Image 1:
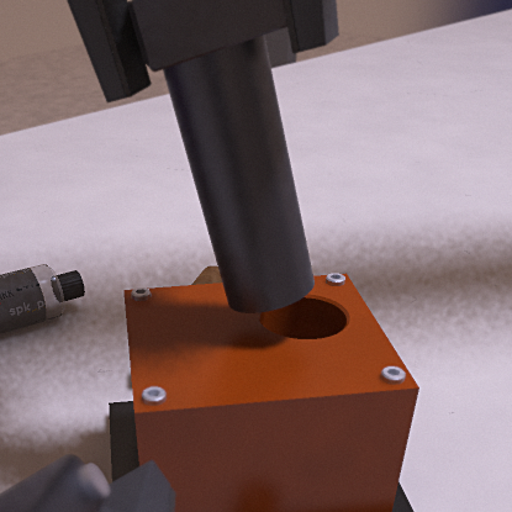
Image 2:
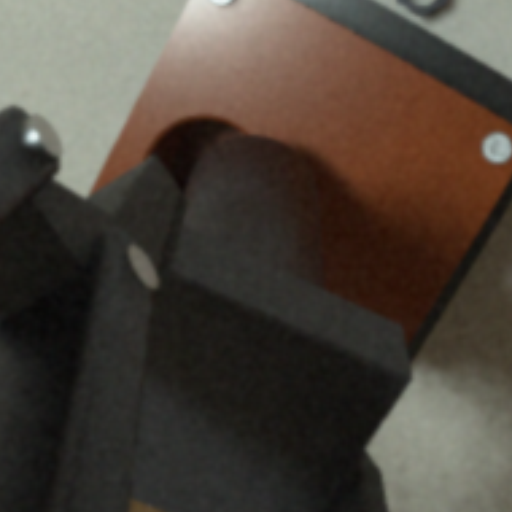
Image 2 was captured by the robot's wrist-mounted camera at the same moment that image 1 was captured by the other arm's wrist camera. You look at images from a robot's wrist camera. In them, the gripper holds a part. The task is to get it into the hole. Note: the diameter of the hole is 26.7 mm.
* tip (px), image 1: [270, 292]
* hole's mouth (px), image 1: [303, 315]
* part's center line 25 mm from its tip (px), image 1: [250, 208]
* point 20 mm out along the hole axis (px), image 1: [308, 254]
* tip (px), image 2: [252, 197]
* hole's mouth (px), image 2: [203, 181]
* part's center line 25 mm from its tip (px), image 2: [247, 248]
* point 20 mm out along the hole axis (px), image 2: [178, 193]
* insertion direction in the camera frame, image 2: [0.16, -0.17, 0.97]
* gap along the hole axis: 0.0114 m
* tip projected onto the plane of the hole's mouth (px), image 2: [262, 190]
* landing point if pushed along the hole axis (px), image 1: [269, 326]
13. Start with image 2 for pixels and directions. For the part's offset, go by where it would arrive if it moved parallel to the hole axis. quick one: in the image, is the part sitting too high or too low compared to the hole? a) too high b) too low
b
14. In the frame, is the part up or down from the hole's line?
It's down from the line in the frame.
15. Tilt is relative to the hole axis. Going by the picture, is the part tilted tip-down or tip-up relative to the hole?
tip-up
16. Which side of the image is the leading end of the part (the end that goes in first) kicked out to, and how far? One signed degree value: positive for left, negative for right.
9°
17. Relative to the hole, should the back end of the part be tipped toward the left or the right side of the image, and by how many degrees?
Toward the left side, 9 degrees
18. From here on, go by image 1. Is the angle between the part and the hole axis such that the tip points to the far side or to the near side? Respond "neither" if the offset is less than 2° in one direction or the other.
near side
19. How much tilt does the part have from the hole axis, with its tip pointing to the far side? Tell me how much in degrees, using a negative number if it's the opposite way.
-4
